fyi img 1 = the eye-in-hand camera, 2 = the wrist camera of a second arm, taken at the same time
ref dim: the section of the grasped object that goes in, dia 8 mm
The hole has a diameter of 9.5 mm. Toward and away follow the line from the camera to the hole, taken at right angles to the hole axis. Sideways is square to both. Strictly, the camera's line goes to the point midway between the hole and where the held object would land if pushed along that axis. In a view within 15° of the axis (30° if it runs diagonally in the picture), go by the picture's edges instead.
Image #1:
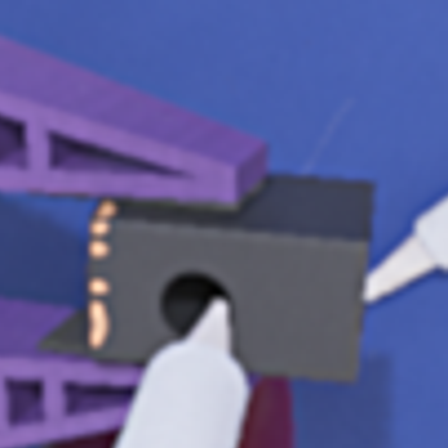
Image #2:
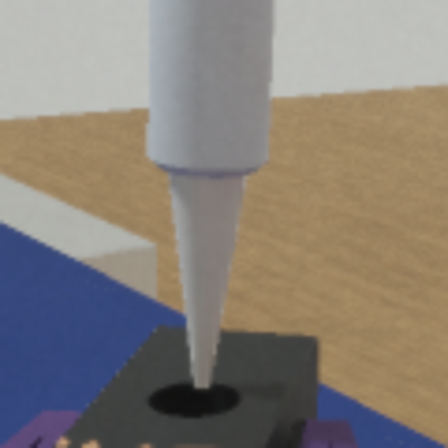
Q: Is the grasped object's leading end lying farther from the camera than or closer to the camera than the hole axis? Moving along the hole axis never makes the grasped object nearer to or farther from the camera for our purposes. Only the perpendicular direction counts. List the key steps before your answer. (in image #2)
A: Image #2: tip at (202, 385), hole at (194, 399)
Image #1: tip at (220, 308), hole at (195, 305)
Let g be the gap along the axis, d the offset away from image #2's camera, and s the offset to the right in image #2
s ≈ 0.8 mm
In image #2 it looks 1.4 mm out along the axis: 0.92 g + 0.38 d = 1.4
In image #1 it looks 3.1 mm across the axis (right is positive): 0.84 d + 0.54 s = 3.1
Solving: g = 0.2 mm, d = 3.2 mm
Final answer: farther
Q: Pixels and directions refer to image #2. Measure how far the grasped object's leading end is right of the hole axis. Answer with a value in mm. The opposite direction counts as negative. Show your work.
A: Tip at (202, 385), hole at (194, 399)
Gap along the axis ≈ 0.2 mm
Pushed straight in, it lands at (202, 387)
Its miss has a component of 7.5 px right
Scale that way ≈ 9.87 px/mm
Offset = 7.5 / 9.87 = 0.8 mm
Final answer: 0.8
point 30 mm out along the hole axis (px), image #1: (157, 401)
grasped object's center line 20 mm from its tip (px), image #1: (199, 374)
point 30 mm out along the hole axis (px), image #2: (190, 106)
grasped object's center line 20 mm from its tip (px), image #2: (207, 198)
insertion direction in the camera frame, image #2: [-0.03, 0.96, 0.28]
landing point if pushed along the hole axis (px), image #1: (220, 307)
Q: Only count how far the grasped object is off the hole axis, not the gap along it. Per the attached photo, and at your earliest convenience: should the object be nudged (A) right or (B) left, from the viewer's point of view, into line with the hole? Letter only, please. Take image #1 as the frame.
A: B
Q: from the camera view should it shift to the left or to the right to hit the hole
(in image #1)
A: to the left
